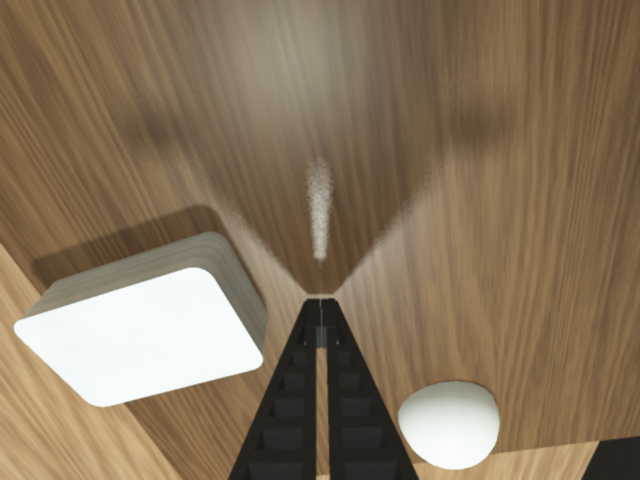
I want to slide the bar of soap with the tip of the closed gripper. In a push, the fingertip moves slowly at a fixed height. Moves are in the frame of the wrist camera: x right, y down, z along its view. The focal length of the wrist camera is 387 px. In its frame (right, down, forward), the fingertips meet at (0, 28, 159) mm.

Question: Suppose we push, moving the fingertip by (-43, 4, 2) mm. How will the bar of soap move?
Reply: It slides along with almost no turn.

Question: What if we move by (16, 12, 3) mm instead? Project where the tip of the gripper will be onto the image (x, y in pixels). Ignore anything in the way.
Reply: (359, 336)

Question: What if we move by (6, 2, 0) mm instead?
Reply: (336, 313)
